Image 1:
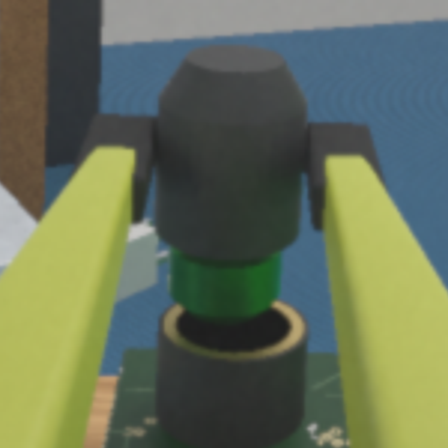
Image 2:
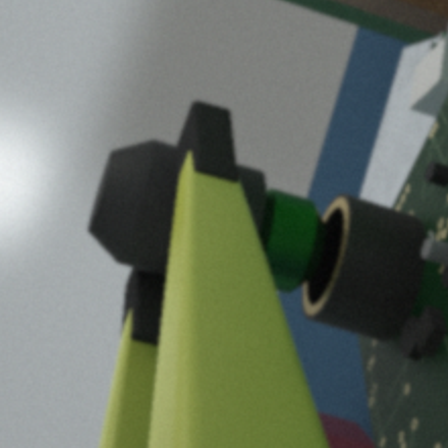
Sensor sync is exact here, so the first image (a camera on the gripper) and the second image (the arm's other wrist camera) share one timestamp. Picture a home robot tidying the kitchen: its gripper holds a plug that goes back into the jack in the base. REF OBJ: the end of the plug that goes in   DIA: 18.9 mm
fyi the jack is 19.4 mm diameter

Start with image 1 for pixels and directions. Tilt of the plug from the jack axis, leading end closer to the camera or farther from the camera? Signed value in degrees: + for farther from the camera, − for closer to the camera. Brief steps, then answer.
If it were straight, the plug would be seen about 64° from end-on
It's seen about 61° from end-on
Its rear end leans 64 - 61 = 3° closer to the camera, so its leading end points farther from the camera
=> 3
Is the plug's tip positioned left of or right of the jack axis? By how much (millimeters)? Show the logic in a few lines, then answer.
Leading end at (223, 303), jack at (233, 324)
Gap along the axis ≈ 1.9 mm
Pushed straight in, it lands at (222, 314)
Its miss has a component of 11.3 px left
Scale that way ≈ 6.0 px/mm
Offset = 11.3 / 6.0 = 1.9 mm
=> 1.9 mm left
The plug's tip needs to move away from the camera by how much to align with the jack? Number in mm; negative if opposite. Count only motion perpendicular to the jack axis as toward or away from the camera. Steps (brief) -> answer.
Image 1: leading end at (223, 303), jack at (233, 324)
Image 2: leading end at (311, 249), jack at (325, 255)
Let g be the gap along the axis, d the offset away from image 1's camera, and s the offset to the right in image 1
s ≈ -1.9 mm
In image 1 it looks 3.2 mm out along the axis: 0.89 g + 0.45 d = 3.2
In image 2 it looks -0.2 mm across the axis (down is positive): -0.54 d - 0.84 s = -0.2
Solving: g = 1.9 mm, d = 3.3 mm
=> -3.3
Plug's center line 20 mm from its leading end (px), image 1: (228, 192)
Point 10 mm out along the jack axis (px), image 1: (236, 266)
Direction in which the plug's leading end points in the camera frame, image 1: [-0.06, 0.98, 0.20]
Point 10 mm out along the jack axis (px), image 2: (276, 240)
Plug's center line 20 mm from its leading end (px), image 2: (215, 222)
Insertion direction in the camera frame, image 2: [0.94, 0.31, 0.11]
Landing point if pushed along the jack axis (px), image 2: (320, 252)
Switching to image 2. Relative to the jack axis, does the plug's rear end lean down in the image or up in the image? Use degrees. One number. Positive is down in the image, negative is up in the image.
1
